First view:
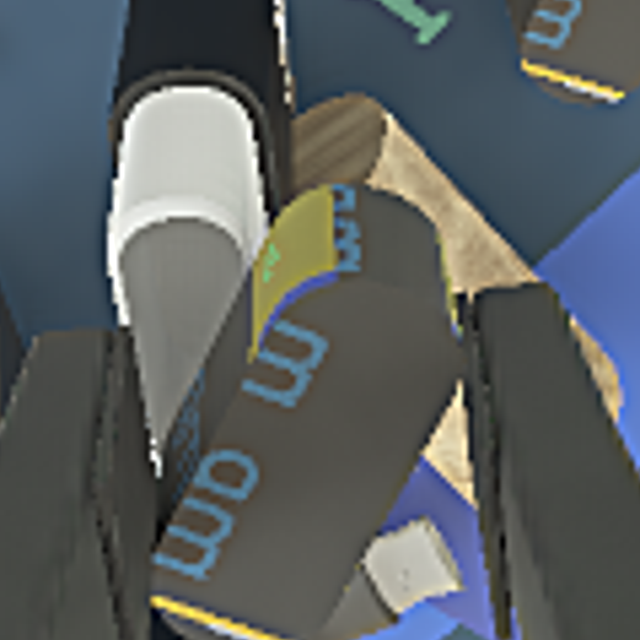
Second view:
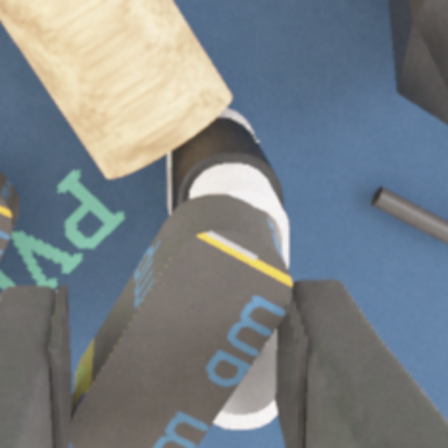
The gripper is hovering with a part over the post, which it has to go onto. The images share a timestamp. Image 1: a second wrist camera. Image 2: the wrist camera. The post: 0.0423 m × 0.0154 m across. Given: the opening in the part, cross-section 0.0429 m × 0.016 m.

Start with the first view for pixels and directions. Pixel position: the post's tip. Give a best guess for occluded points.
[197, 355]
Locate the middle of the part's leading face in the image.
[300, 362]
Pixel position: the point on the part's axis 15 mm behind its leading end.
[301, 461]
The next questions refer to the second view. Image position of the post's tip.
[241, 312]
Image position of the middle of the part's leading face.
[174, 316]
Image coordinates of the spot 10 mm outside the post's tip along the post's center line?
[247, 334]
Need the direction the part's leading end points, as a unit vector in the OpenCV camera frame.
[-0.02, -0.33, 0.94]
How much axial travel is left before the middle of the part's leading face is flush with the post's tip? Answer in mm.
2 mm
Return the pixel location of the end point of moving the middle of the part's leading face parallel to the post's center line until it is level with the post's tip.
[174, 311]
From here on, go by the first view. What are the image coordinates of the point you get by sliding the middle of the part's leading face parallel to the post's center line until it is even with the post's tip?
[300, 348]
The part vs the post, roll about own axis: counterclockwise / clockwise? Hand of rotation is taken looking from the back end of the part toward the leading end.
clockwise
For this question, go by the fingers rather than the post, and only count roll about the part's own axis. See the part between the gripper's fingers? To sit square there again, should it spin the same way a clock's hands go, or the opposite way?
It should spin the opposite way to a clock's hands, by 31°.
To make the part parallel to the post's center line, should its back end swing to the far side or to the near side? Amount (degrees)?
far side, 5°
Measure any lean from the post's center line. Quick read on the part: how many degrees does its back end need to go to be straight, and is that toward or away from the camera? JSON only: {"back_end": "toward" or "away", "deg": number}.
{"back_end": "away", "deg": 5}
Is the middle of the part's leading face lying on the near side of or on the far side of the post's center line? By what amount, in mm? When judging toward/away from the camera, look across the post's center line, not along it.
near side, 1 mm
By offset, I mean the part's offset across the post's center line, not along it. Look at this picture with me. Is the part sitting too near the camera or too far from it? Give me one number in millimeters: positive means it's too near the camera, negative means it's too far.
+1 mm
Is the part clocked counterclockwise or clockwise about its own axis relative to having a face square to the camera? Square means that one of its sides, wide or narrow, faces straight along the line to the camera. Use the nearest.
clockwise
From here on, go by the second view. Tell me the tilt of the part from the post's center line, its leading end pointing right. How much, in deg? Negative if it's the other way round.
+1
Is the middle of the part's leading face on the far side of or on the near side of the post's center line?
near side
